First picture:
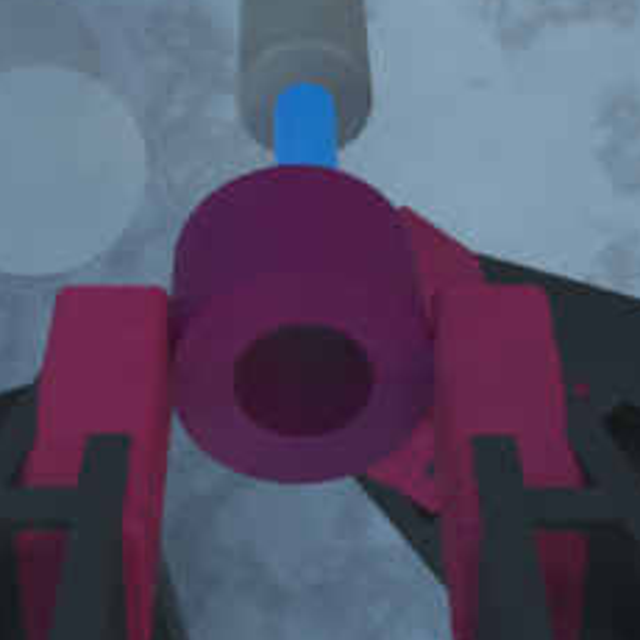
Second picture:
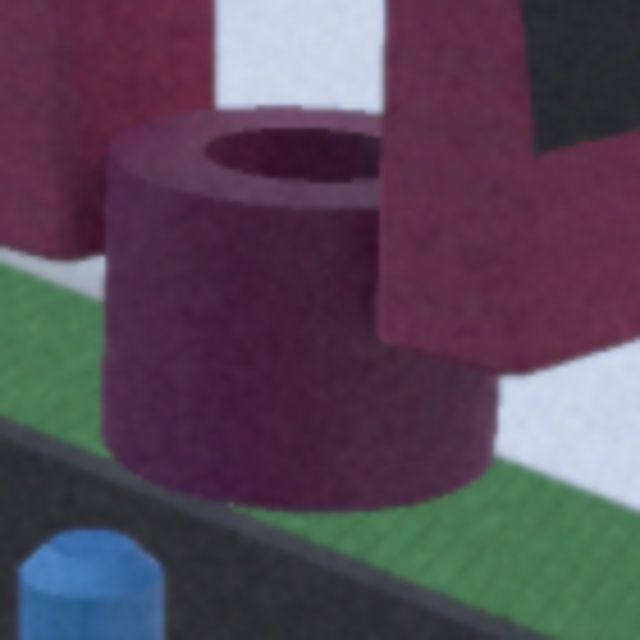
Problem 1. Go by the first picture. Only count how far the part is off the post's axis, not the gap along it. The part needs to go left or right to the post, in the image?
Right

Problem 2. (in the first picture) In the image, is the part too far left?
Yes

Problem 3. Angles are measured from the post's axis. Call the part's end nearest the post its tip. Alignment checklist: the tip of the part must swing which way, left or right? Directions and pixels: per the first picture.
right

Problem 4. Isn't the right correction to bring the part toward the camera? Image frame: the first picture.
No

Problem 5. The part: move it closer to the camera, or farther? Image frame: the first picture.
Farther

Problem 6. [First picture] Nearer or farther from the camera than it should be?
nearer
